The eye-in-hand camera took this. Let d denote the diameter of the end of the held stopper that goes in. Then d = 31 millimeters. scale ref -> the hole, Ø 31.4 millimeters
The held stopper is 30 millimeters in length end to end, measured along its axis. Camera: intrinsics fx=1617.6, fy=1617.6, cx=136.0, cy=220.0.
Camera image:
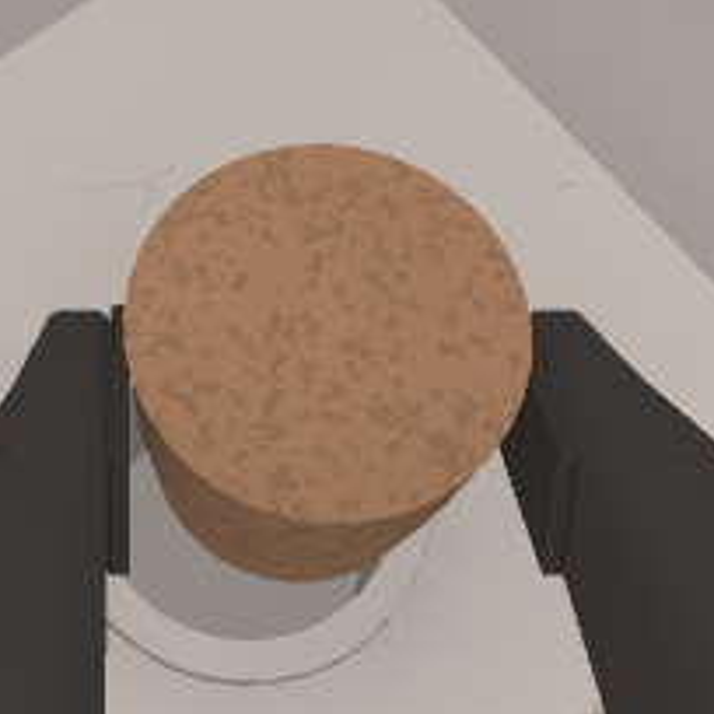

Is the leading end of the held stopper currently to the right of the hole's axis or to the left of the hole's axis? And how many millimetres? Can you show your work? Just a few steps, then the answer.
Lower end at (294, 441), hole at (245, 485)
Gap along the axis ≈ 10.8 mm
Pushed straight in, it lands at (284, 469)
Its miss has a component of 33.7 px to the right
Scale that way ≈ 9.75 px/mm
Offset = 33.7 / 9.75 = 3.5 mm
Answer: 3.5 mm right
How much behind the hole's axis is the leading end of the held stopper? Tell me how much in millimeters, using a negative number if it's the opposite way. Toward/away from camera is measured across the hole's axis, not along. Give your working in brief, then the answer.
Lower end at (294, 441), hole at (245, 485)
Gap along the axis ≈ 10.8 mm
Pushed straight in, it lands at (284, 469)
Its miss has a component of 26.3 px away from the viewer
Scale that way ≈ 9.42 px/mm
Offset = 26.3 / 9.42 = 2.8 mm
Answer: +2.8
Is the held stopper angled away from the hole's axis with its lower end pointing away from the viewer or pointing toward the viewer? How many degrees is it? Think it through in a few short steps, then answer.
Lower end at (294, 441)
30 mm back along its center line: (326, 325)
If it were straight, that would be at (327, 339)
The difference has a component of 14.1 px away from the viewer
At about 11.63 px/mm, that's 14.1 / 11.63 = 1.2 mm
Its top leans asin(1.2 / 30) = 2° that way, so its lower end points toward the viewer
Answer: 2° toward
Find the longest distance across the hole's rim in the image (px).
306
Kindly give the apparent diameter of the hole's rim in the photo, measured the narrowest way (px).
295
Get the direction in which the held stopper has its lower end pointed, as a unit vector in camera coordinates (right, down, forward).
[0.00, 0.44, 0.90]
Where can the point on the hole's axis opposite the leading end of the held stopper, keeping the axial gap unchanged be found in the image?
(252, 457)
